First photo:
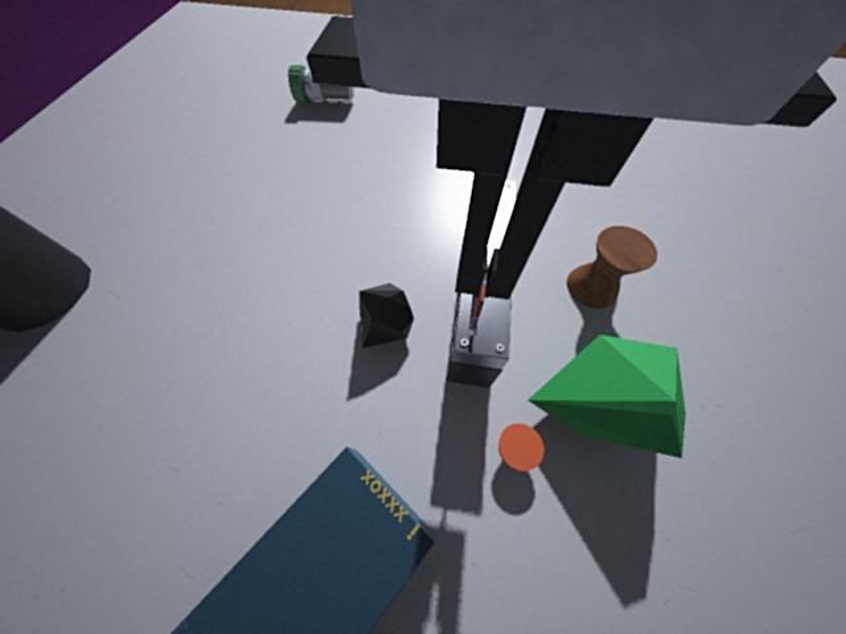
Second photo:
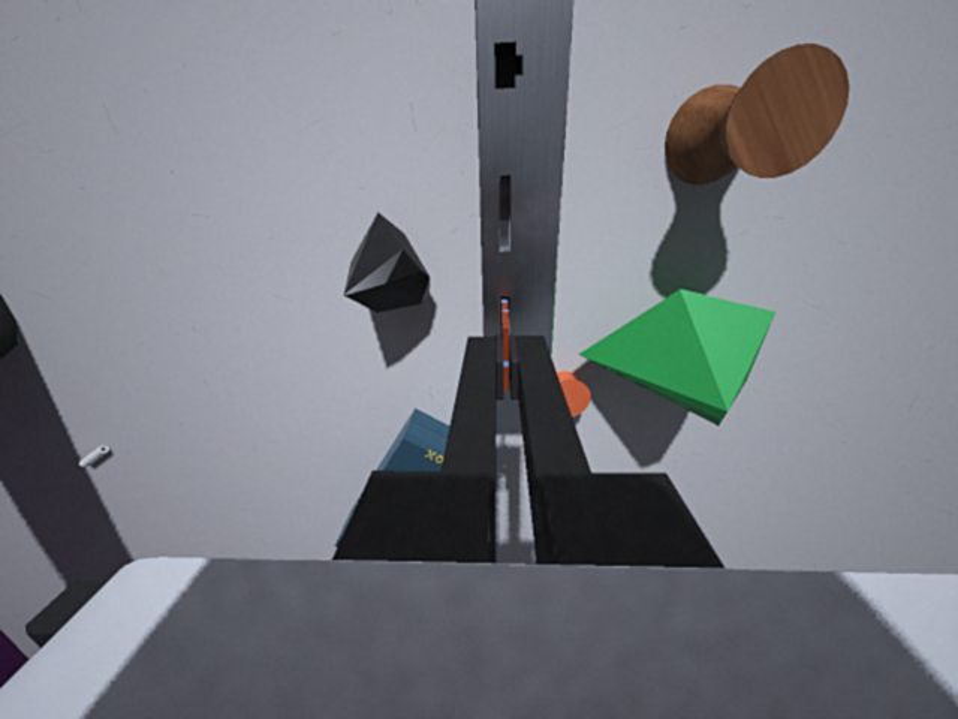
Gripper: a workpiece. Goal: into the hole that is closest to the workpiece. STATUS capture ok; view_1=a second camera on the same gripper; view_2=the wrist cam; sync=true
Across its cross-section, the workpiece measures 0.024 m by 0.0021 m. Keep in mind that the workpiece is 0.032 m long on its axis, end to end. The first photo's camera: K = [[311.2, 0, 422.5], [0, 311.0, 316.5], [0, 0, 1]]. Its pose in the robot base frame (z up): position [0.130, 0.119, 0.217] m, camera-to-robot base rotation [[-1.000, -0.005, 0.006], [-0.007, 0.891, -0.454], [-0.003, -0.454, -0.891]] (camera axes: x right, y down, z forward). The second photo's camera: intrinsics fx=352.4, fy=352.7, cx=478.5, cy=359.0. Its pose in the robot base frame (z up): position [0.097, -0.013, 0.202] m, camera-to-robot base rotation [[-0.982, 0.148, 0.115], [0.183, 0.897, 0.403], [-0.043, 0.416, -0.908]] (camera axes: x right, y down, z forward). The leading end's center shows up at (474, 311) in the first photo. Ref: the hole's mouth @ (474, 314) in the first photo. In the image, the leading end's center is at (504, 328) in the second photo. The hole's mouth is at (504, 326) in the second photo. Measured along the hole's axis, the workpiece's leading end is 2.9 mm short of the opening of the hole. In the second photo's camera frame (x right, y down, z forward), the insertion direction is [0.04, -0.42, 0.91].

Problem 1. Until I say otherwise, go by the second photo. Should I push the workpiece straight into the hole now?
Yes. It's lined up and straight, so guide it straight in.
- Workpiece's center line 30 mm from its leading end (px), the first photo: (483, 281)
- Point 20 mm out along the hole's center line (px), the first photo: (479, 296)
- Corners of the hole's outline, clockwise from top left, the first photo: (472, 294), (479, 295), (475, 335), (468, 334)
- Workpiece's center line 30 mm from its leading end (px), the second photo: (505, 357)
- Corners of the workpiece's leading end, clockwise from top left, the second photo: (501, 300), (506, 300), (506, 354), (501, 354)
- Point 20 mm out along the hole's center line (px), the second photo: (506, 344)
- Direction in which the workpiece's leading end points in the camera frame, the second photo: [0.05, -0.42, 0.91]
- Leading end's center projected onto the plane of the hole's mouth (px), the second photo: (504, 325)
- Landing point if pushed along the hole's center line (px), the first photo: (473, 313)

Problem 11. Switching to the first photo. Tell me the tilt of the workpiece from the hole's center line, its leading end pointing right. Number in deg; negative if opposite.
0
